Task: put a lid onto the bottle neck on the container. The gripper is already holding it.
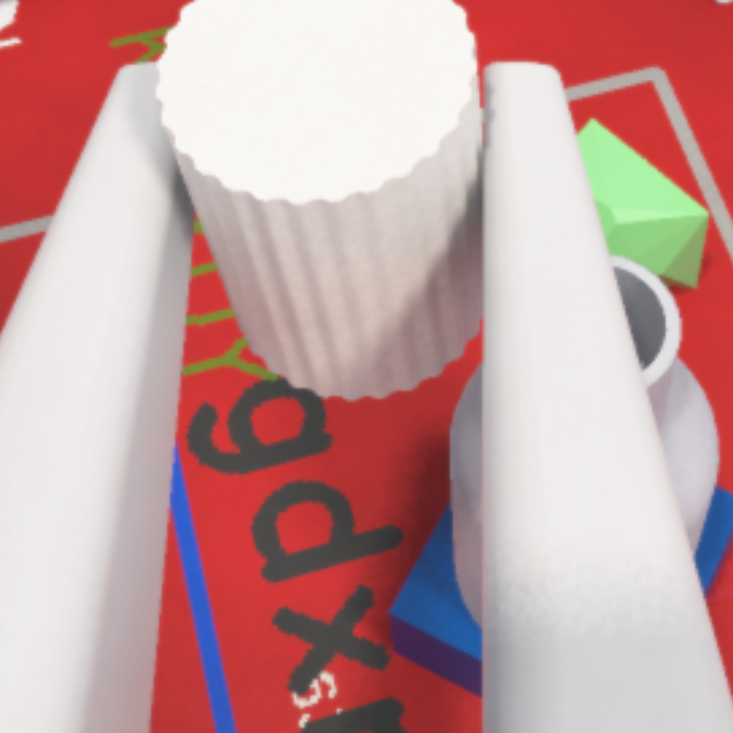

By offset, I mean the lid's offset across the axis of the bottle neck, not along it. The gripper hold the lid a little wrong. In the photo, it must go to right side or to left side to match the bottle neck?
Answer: Right side

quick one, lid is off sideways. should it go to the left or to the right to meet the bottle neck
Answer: to the right

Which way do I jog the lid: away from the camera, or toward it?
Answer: away

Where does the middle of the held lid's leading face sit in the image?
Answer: [363, 279]

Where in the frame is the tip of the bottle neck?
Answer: [598, 322]

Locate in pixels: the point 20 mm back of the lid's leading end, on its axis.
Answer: [335, 155]

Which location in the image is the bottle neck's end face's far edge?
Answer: [596, 251]

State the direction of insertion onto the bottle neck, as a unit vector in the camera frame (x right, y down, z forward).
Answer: [0.00, 0.57, 0.82]

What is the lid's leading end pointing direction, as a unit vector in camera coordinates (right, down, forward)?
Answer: [0.04, 0.56, 0.83]

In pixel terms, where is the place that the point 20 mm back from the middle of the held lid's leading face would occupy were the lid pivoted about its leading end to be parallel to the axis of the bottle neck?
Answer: [347, 151]

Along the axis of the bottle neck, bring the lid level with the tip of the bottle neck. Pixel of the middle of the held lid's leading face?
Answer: [378, 400]
